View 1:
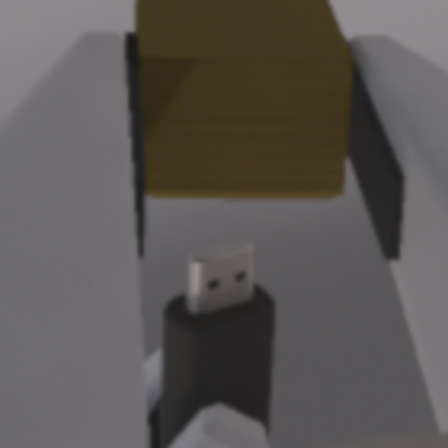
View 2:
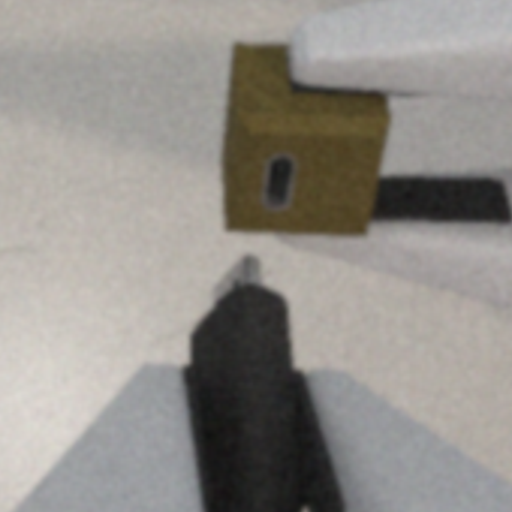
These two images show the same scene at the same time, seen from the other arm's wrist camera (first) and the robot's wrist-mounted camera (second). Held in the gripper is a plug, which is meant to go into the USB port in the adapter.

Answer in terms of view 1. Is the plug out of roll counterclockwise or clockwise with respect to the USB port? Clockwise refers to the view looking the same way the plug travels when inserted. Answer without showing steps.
Clockwise

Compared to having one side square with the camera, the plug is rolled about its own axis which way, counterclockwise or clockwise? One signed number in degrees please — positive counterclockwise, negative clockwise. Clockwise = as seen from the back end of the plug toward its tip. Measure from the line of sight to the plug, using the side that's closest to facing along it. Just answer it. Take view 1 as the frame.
-34

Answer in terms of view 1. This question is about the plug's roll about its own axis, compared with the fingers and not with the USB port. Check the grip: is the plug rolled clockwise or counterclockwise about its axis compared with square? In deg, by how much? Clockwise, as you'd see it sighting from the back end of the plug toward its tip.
Clockwise, 28°

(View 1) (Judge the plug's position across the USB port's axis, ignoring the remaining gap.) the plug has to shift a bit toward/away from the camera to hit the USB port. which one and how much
toward, 6.1 mm

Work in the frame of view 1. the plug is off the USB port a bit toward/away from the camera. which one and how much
away, 6.1 mm

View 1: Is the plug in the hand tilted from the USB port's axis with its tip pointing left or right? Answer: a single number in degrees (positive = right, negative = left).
0
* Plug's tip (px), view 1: [222, 249]
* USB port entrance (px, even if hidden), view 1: [224, 147]
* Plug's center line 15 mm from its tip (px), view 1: [217, 363]
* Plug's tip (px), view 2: [235, 275]
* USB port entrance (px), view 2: [278, 182]
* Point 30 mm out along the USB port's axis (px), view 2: [295, 365]
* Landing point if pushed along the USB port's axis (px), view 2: [230, 185]
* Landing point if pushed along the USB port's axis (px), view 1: [227, 122]

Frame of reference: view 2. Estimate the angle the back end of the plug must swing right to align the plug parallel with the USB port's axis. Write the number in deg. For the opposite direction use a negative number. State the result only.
0
